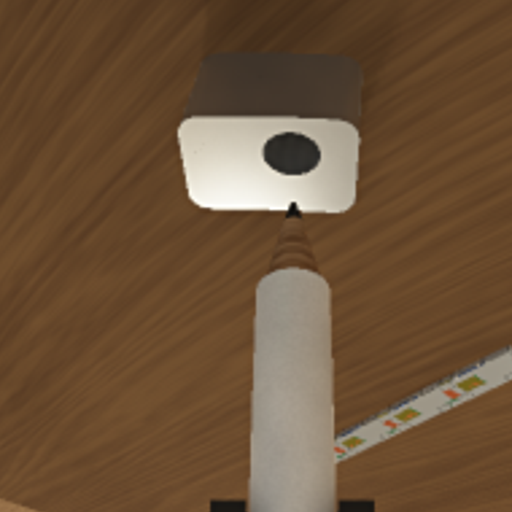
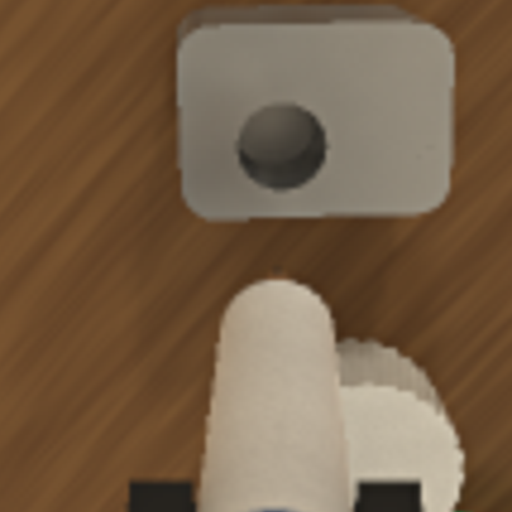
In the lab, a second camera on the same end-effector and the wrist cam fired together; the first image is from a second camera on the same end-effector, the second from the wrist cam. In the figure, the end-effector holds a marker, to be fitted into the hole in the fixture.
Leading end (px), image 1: [293, 203]
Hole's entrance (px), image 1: [291, 154]
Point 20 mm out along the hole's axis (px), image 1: [285, 196]
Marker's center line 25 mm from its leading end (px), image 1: [293, 275]
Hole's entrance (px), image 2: [282, 147]
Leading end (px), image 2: [277, 273]
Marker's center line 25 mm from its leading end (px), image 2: [277, 322]
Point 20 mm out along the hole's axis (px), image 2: [291, 169]
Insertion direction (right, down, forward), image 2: [-0.08, -0.51, 0.86]
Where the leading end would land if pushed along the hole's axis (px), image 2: [262, 216]
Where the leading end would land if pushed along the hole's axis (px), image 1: [304, 119]

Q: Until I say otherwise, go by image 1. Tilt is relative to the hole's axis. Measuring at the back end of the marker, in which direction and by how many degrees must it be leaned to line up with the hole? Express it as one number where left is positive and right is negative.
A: +4.8°

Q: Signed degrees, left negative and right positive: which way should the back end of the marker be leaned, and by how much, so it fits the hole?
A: -4.8°

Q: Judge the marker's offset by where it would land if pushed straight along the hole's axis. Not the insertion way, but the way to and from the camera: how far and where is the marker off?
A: 14.5 mm too close to the camera

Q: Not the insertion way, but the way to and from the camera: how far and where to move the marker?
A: 14.5 mm farther from the camera

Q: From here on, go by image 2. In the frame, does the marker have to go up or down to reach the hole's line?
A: It has to go up in the frame.

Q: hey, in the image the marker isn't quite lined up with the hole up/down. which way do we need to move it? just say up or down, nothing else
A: up

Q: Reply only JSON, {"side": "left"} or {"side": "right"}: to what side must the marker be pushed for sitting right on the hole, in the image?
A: {"side": "right"}

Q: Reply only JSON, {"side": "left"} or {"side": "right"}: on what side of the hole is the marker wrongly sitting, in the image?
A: {"side": "left"}
